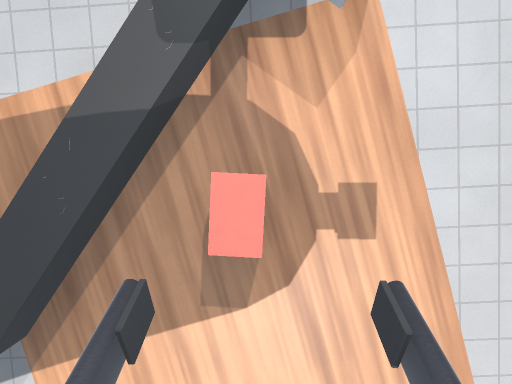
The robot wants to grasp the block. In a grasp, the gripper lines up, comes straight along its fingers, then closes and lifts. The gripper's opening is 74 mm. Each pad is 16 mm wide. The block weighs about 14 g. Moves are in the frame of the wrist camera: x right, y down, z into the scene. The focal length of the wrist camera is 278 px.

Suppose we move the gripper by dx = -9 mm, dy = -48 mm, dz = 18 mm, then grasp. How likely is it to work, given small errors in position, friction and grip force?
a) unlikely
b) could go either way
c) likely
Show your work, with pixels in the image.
Open fingertips: [146, 157] and [332, 157]
Their height above the table: 23 mm
Way in: clear.
Between the pads: nothing. They close 1 mm short of it.
Answer: a

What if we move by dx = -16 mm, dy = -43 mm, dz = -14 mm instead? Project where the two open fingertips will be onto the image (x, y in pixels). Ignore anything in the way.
[77, 161] and [338, 161]
